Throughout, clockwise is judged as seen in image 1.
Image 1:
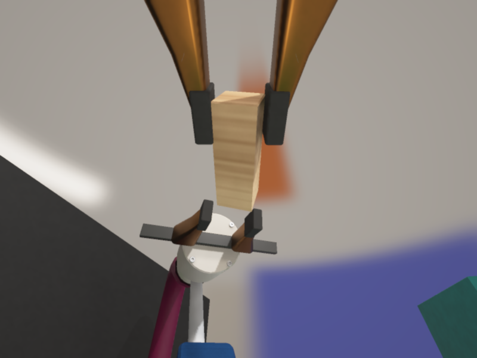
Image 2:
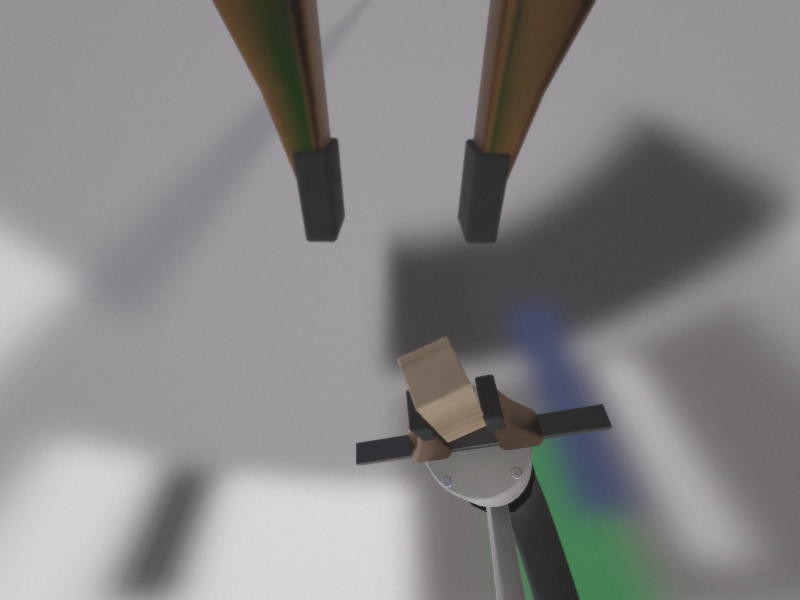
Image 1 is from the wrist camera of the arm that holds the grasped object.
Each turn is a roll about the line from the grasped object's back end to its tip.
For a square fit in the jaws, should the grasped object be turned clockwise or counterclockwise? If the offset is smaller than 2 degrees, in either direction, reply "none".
counterclockwise
